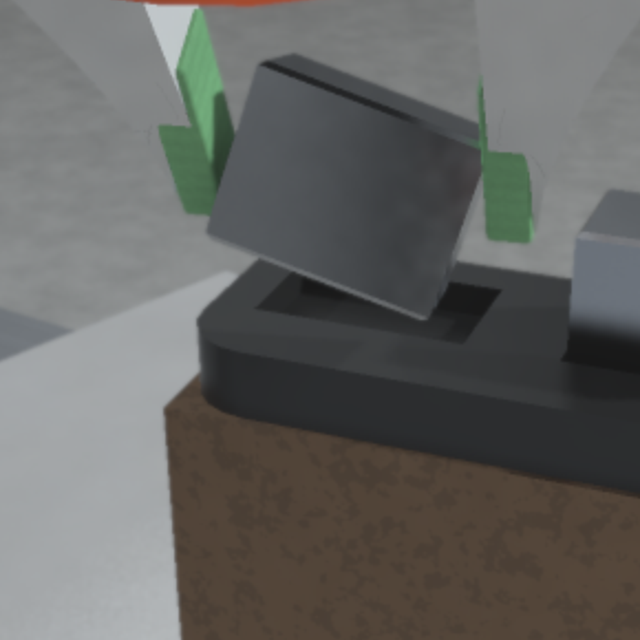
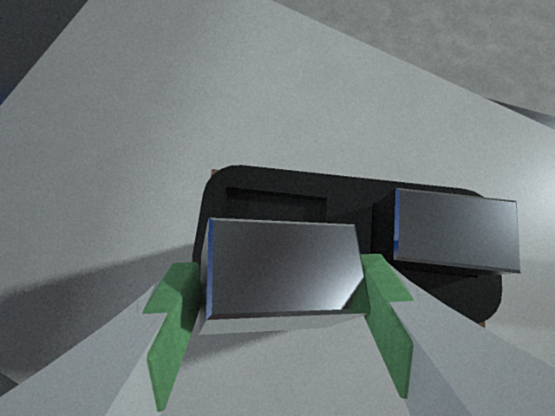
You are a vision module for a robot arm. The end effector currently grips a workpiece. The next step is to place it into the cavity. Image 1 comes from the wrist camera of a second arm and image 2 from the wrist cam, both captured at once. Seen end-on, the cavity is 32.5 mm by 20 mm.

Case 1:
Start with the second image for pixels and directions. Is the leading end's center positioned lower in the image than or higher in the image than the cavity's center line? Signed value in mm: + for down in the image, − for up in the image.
+20.6
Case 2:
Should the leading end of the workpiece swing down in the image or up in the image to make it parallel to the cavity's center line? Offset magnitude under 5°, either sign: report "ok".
up
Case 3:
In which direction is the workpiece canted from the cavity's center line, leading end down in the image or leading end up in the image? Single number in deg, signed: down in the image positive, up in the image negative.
+14
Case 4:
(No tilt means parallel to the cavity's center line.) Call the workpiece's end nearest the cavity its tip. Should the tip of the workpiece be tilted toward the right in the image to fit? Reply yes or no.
yes
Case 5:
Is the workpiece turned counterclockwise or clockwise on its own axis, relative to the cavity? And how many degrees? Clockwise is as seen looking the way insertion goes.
counterclockwise, 9°
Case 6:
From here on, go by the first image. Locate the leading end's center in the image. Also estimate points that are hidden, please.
x=328, y=268
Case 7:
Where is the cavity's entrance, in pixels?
x=380, y=299
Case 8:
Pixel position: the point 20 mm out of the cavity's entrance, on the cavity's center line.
x=381, y=172
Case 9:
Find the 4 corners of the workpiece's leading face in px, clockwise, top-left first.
x=210, y=239, x=241, y=219, x=437, y=294, x=421, y=320
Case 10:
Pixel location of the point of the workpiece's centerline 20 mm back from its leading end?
x=376, y=126
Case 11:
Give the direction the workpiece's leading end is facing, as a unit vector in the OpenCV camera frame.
[-0.34, 0.88, 0.33]
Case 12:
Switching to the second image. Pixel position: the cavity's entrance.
x=272, y=222
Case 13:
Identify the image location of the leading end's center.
x=262, y=292
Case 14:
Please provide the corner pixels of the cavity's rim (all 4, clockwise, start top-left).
x=225, y=186, x=327, y=197, x=322, y=260, x=216, y=249
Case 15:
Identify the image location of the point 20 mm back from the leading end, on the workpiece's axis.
x=285, y=270
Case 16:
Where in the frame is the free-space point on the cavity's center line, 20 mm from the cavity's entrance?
x=271, y=207
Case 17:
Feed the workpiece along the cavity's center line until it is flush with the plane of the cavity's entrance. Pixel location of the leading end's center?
x=264, y=291
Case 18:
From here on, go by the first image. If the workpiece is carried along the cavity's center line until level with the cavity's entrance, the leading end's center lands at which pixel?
x=329, y=358
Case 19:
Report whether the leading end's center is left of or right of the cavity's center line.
left
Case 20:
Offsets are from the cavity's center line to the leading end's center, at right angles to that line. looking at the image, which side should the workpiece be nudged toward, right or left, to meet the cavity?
right
